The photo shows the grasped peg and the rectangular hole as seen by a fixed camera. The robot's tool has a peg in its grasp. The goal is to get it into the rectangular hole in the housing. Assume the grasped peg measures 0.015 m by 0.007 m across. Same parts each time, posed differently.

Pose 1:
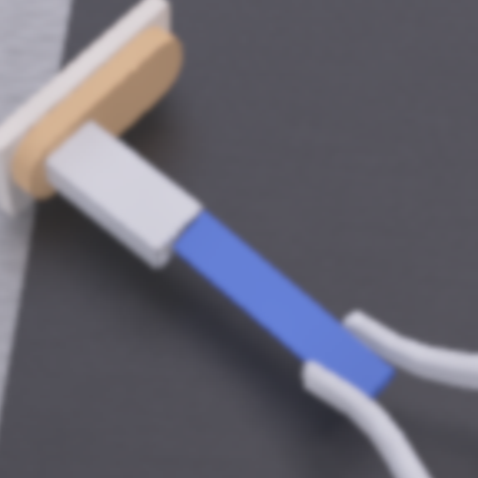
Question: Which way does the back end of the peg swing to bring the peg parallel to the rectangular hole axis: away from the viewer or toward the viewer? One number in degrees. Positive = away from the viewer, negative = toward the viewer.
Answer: 0
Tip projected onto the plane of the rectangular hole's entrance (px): (188, 230)
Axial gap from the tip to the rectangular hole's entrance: 0 mm

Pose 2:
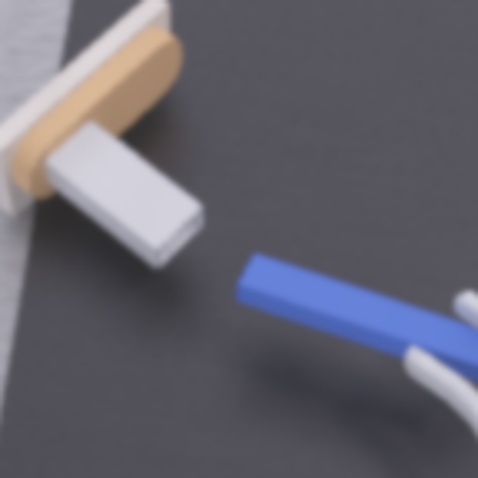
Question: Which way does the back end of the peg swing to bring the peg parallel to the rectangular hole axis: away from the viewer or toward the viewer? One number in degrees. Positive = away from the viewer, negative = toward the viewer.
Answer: -8
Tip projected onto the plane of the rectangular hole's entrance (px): (179, 225)
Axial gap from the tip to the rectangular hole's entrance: 27 mm

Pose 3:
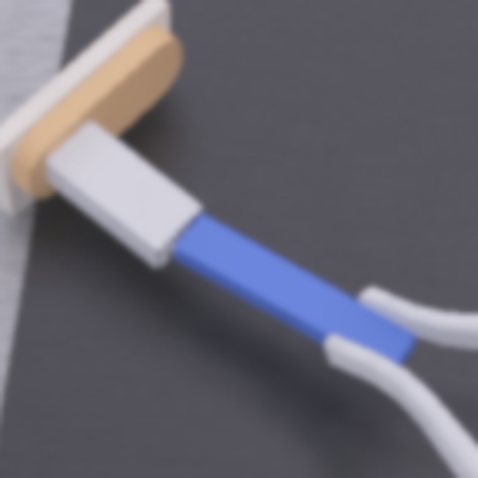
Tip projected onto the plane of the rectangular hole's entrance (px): (182, 232)
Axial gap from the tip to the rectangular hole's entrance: 2 mm

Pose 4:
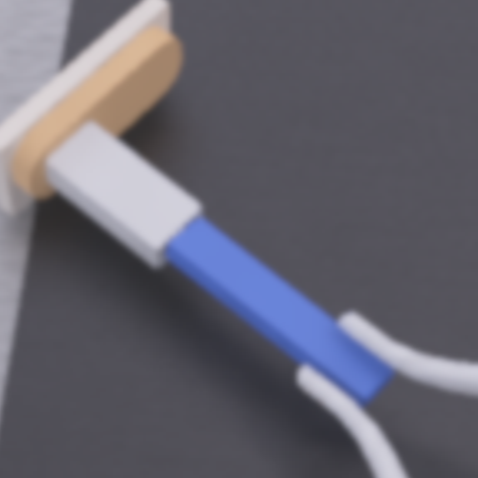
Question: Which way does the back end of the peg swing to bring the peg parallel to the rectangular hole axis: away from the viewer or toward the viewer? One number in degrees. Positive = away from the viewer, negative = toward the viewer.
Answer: +1
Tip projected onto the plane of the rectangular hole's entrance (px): (179, 233)
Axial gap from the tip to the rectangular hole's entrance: 1 mm
